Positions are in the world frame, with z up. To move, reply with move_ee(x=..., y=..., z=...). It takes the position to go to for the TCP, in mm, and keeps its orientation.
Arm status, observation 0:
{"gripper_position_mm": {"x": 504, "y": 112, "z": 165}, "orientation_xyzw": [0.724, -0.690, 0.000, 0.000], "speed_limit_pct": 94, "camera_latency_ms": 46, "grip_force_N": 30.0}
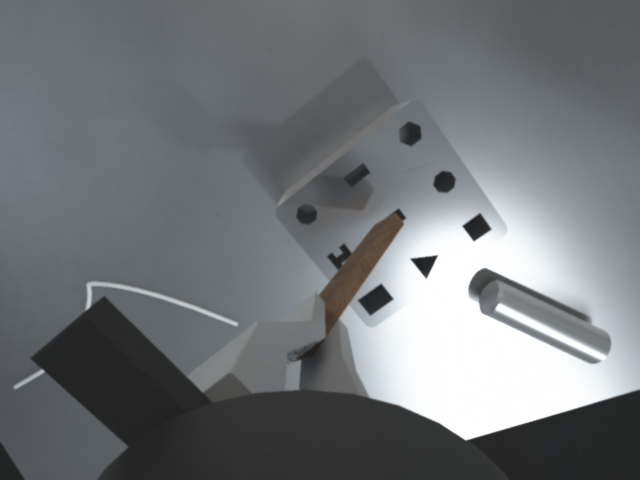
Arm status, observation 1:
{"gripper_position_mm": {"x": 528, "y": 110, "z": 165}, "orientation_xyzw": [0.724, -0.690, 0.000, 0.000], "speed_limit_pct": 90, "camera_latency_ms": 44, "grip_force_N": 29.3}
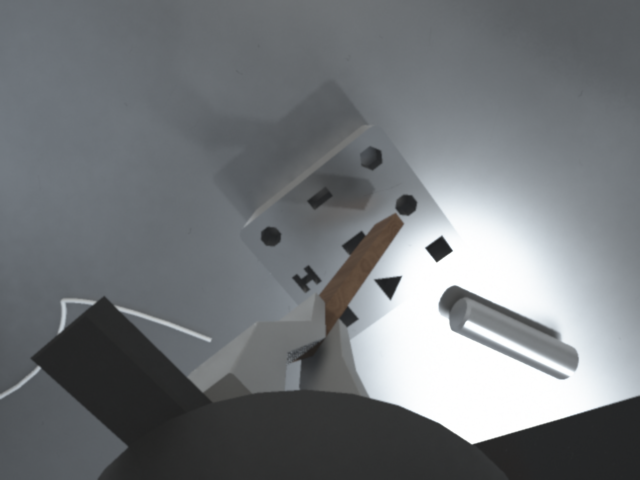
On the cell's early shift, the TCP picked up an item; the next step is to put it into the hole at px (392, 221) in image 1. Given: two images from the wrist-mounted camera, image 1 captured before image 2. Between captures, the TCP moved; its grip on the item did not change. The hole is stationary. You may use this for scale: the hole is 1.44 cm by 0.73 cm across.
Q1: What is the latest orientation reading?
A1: [0.724, -0.690, 0.000, 0.000]
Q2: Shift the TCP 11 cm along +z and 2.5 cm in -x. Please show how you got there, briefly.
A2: Now at {"x": 528, "y": 110, "z": 165}
Move by {"x": -25, "y": 0, "z": 110}
x: 528 - 25 = 503
y: 110 + 0 = 110
z: 165 + 110 = 275
So: move_ee(x=503, y=110, z=275)
